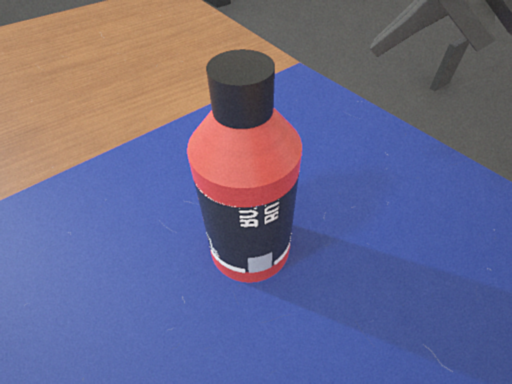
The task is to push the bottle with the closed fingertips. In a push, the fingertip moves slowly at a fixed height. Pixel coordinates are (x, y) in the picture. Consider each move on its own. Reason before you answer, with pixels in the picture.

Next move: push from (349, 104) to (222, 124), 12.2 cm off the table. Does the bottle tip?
Center of mass: (247, 195)
The push is 12.2 cm up, and the edge of the base is 2.9 cm past the center of mass.
Tipping takes table friction over about 0.2, and most tables have more.
Answer: Yes

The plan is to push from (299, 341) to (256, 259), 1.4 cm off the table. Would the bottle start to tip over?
Center of mass: (247, 195)
The push is 1.4 cm up, and the edge of the base is 2.9 cm past the center of mass.
Tipping takes table friction over about 2.1, and most tables have less.
Answer: No

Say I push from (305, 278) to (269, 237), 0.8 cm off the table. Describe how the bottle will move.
Center of mass: (247, 195)
The push is 0.8 cm up, and the edge of the base is 2.9 cm past the center of mass.
Tipping takes table friction over about 3.6, and most tables have less.
Answer: It slides along, and stays upright.
